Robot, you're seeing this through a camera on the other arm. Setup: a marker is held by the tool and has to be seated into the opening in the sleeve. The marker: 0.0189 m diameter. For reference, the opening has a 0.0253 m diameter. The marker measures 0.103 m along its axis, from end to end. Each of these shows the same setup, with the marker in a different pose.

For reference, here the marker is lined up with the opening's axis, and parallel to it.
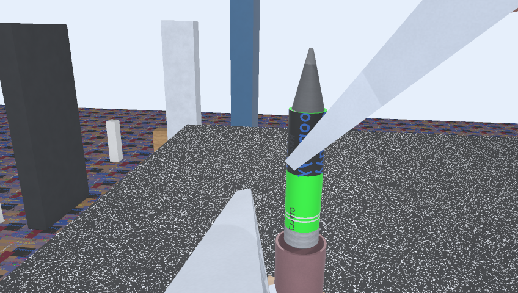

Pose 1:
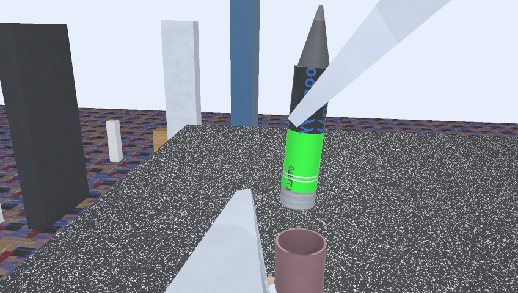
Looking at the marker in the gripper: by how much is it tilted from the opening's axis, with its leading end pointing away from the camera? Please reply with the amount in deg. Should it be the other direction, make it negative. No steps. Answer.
-3.5
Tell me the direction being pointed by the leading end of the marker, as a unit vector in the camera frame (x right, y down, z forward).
[-0.09, 0.97, 0.24]
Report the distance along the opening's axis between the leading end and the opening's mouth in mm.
20.5 mm

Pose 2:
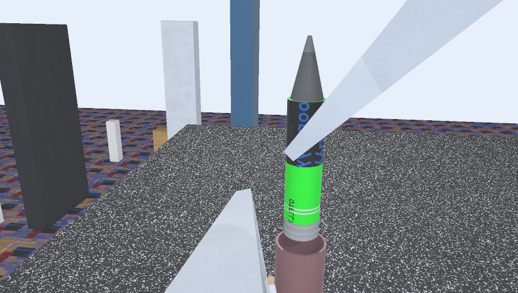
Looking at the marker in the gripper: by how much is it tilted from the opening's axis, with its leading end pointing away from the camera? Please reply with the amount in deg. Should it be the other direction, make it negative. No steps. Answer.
0.0
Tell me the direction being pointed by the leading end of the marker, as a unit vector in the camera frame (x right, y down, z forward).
[-0.01, 0.96, 0.29]
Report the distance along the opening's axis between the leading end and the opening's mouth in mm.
6.2 mm

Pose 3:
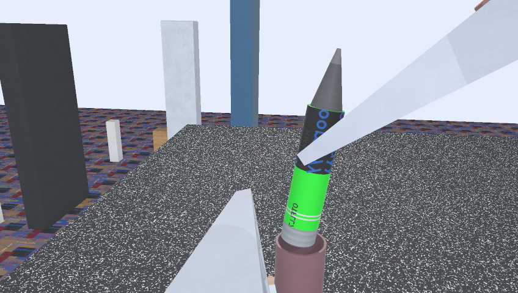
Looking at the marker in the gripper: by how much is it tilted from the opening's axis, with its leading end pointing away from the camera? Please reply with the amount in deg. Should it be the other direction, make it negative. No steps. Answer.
-4.3
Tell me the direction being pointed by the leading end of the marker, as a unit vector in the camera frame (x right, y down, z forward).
[-0.17, 0.96, 0.24]
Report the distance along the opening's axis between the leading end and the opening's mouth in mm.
1.7 mm

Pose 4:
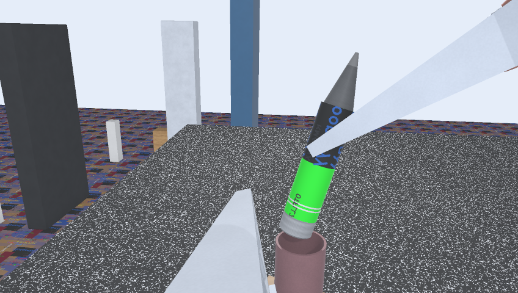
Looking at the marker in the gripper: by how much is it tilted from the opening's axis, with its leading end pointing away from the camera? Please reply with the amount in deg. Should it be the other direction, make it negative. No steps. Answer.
-9.5
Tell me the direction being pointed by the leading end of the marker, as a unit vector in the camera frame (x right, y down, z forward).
[-0.30, 0.94, 0.16]
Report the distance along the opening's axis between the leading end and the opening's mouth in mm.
2.8 mm
